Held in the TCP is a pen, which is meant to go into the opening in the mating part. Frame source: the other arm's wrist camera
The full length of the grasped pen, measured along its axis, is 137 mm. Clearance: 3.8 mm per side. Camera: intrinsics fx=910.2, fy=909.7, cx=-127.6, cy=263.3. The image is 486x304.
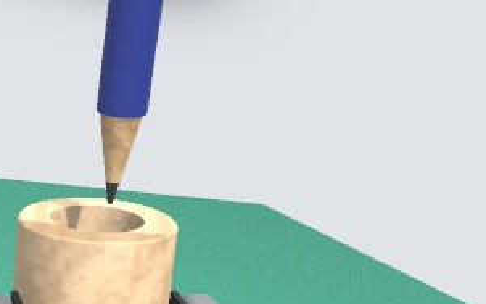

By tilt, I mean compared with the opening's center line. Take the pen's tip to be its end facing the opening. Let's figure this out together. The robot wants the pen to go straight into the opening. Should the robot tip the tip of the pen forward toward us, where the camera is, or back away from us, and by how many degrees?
Forward toward us, 6.3 degrees.
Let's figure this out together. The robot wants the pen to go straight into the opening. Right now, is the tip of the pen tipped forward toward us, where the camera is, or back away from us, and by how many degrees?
Back away from us, 6.3 degrees.
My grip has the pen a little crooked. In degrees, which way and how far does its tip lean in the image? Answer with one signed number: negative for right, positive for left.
1.6°
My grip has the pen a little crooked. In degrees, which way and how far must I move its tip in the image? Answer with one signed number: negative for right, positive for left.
-1.6°
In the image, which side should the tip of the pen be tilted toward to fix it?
Right
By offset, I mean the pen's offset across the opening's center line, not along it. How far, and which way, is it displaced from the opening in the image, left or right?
1.9 mm right
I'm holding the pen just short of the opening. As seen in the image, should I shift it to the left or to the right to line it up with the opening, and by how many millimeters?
To the left, 1.9 mm
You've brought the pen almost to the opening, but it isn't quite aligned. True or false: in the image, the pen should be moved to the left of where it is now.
True
